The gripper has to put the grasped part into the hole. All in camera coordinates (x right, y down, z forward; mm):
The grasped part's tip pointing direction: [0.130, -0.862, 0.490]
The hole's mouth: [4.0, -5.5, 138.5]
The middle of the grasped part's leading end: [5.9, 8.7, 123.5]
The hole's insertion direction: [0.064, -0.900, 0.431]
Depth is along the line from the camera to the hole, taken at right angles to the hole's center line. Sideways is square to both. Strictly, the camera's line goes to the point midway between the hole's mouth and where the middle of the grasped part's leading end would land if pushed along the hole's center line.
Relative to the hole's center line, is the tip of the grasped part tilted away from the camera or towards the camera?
Away
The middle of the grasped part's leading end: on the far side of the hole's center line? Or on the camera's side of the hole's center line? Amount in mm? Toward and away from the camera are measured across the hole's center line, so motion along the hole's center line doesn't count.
7.3 mm to the camera's side
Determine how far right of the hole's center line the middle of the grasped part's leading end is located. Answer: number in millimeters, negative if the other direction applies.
3.2
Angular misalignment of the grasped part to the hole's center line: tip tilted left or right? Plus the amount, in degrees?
4 degrees right
